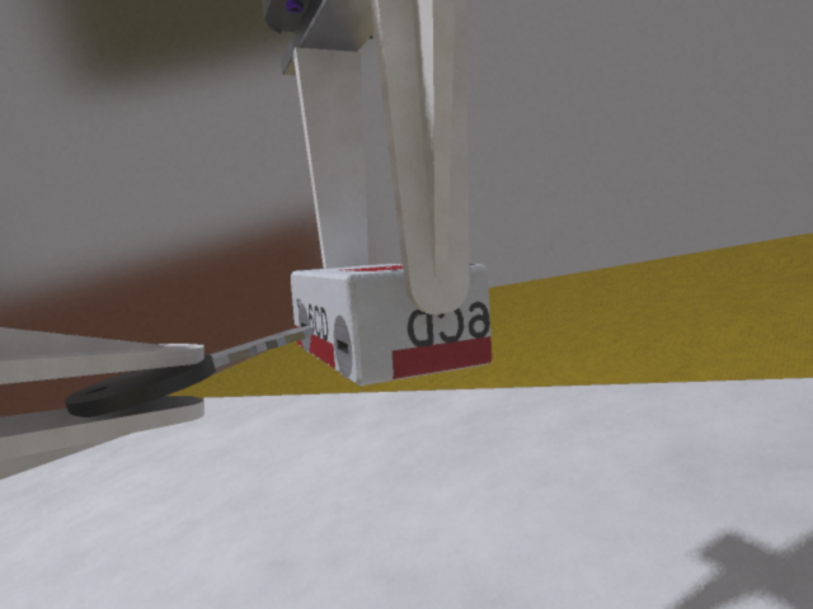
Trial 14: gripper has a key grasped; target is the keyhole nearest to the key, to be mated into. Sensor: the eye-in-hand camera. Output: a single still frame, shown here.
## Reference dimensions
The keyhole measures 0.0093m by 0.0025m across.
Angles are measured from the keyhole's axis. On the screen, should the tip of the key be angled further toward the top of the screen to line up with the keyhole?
No

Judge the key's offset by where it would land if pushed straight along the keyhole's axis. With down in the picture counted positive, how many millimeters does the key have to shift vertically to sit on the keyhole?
4.8 mm

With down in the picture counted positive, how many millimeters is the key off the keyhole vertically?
-4.8 mm

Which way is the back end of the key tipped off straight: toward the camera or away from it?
The back end is tipped toward the camera.

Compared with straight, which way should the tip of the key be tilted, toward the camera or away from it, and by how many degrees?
Toward the camera, 6°

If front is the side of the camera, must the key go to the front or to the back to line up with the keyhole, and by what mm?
To the front, 4.4 mm.
